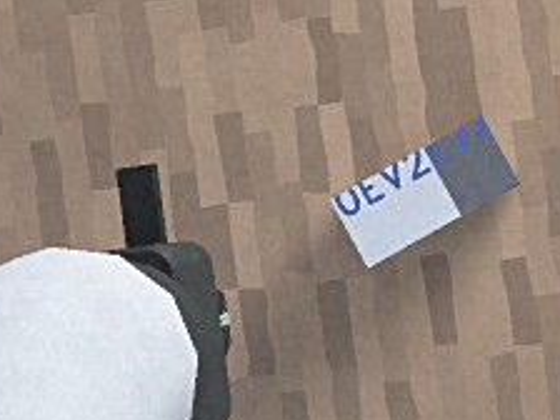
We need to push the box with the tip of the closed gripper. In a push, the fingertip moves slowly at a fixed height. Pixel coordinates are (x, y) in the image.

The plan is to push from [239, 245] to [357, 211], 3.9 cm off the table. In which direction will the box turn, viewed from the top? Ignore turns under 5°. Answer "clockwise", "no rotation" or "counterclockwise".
no rotation
